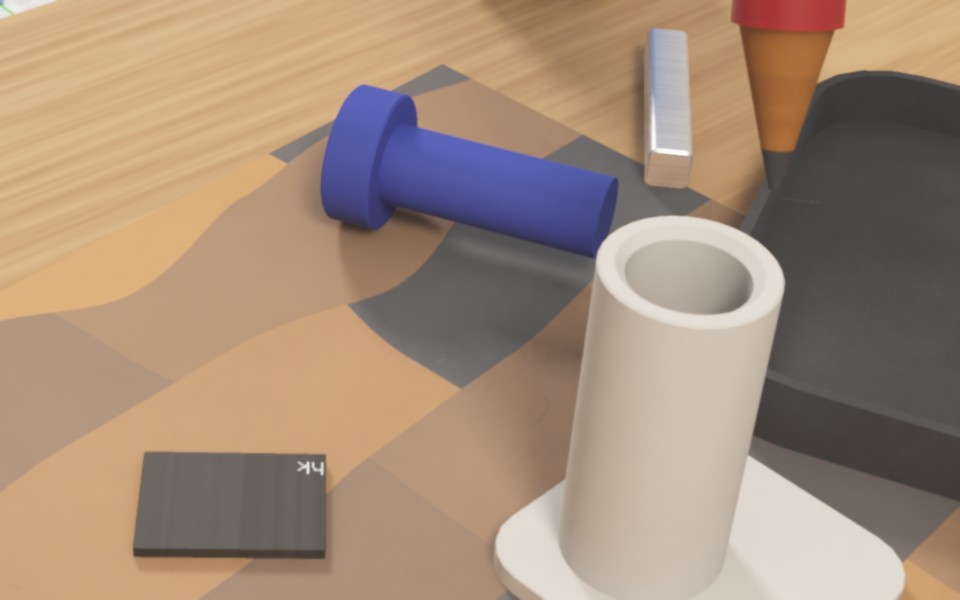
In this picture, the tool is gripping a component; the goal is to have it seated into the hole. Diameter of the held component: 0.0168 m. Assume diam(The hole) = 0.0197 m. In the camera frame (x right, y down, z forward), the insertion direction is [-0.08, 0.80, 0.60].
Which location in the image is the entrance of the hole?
(690, 268)

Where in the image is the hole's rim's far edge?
(698, 232)

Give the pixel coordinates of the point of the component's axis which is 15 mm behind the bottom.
(781, 91)

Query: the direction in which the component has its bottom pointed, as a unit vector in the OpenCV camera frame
[-0.03, 0.96, 0.27]

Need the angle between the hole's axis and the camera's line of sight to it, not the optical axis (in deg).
55

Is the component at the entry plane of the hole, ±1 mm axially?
no

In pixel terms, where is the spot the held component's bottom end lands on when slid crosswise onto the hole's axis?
(699, 217)

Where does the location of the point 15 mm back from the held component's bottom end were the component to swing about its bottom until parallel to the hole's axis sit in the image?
(791, 104)

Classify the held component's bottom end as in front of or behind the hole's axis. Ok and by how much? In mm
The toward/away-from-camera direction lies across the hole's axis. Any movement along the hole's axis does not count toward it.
11 mm behind

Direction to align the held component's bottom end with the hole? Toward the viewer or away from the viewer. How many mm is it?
11 mm toward

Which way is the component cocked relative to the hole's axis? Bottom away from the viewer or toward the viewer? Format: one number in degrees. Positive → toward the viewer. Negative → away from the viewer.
21

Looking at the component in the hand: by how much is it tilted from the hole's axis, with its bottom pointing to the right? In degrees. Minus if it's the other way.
7

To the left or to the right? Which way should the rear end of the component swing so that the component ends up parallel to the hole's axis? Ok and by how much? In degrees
7° right
